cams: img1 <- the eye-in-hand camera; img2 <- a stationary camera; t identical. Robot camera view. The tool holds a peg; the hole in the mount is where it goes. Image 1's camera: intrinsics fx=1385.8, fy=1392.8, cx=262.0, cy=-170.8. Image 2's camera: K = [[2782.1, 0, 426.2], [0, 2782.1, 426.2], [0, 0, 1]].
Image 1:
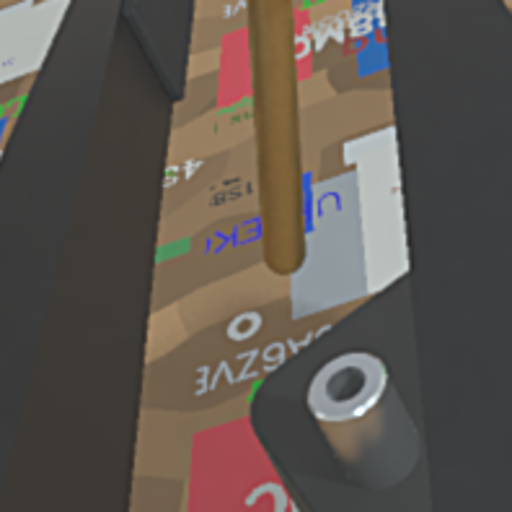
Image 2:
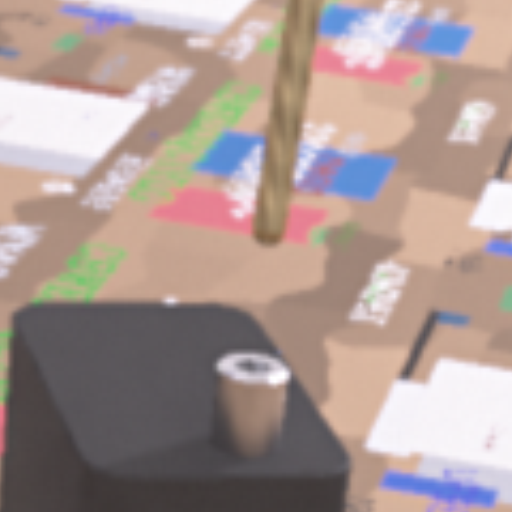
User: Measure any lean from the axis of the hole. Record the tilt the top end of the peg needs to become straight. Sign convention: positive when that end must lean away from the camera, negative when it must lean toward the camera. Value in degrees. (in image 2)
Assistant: -20°
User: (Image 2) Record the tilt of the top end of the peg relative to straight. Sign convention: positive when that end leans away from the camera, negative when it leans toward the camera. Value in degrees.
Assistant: 20°
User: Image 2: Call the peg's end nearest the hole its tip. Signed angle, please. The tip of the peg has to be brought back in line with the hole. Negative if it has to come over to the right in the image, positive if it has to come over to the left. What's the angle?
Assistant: -3°
